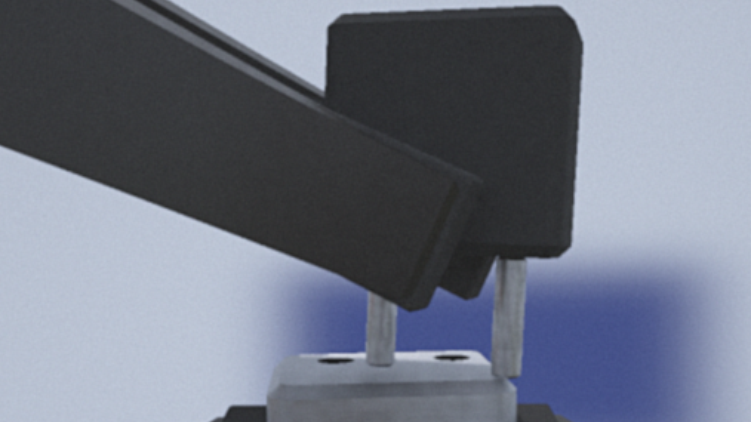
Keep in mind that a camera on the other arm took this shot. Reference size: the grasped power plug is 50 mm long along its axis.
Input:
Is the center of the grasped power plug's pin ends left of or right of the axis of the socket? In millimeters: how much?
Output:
7.3 mm right
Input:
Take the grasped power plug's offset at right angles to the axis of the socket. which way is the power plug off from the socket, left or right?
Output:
right
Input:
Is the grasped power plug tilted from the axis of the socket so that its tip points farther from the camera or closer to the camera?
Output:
Closer
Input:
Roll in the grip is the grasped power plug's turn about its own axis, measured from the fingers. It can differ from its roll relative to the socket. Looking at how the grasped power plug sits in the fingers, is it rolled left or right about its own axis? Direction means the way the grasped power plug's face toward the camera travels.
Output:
Right
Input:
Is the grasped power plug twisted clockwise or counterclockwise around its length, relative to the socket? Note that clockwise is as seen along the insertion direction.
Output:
Clockwise
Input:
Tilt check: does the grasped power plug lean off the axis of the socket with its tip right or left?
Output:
Left
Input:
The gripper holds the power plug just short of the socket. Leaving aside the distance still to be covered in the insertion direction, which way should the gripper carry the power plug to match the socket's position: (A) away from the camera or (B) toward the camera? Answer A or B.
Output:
A
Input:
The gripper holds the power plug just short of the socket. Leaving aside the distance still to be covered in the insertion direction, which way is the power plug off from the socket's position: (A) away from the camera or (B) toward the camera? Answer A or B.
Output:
B
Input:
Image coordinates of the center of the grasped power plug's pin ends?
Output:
(441, 370)
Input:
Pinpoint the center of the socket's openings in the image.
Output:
(394, 359)
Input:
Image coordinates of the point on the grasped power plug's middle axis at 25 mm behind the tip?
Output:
(449, 200)
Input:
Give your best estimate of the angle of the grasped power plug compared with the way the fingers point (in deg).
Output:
68
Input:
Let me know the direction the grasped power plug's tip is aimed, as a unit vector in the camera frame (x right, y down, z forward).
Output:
[-0.04, 1.00, 0.08]
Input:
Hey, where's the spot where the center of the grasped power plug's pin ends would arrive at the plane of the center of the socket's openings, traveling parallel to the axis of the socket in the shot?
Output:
(441, 375)
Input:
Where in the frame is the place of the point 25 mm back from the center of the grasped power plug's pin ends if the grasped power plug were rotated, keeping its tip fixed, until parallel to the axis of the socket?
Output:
(440, 200)
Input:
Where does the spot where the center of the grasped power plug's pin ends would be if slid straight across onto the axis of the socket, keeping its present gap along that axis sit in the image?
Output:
(394, 355)
